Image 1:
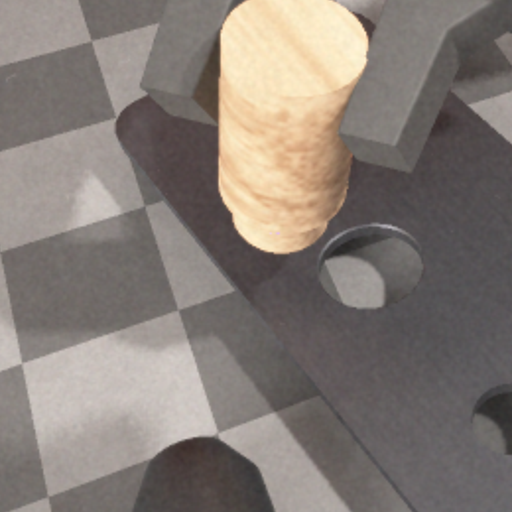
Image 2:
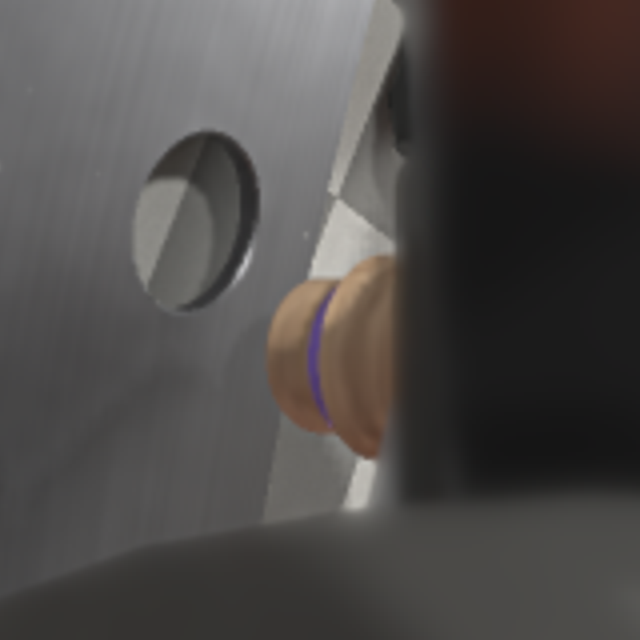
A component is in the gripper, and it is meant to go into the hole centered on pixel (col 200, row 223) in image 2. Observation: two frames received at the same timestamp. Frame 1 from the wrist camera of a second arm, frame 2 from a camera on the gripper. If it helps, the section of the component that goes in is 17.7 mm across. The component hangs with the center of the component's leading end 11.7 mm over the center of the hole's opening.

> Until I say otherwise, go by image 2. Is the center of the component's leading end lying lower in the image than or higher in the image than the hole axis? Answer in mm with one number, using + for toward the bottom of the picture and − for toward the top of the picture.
11.0

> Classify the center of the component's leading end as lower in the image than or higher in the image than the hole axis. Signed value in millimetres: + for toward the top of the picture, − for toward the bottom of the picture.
-11.0

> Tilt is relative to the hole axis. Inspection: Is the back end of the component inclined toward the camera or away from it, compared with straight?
The back end is inclined 7° toward the camera.

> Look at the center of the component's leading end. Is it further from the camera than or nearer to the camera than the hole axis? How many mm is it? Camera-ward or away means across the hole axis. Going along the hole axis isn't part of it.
11.9 mm further

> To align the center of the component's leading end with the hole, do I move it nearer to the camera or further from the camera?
Nearer

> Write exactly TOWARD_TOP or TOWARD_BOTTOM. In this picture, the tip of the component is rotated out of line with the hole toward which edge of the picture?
TOWARD_BOTTOM

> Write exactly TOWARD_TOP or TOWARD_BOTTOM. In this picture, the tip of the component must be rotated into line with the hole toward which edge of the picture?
TOWARD_TOP
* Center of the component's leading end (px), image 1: (280, 215)
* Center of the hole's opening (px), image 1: (370, 264)
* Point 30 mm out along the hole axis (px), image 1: (355, 156)
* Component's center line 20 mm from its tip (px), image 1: (286, 148)
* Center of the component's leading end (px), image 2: (316, 355)
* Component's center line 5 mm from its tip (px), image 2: (349, 356)
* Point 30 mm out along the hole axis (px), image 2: (424, 275)
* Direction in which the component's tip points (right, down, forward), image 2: [-0.89, 0.01, 0.45]
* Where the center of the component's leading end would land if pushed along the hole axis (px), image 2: (239, 332)
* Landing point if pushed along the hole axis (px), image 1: (289, 255)
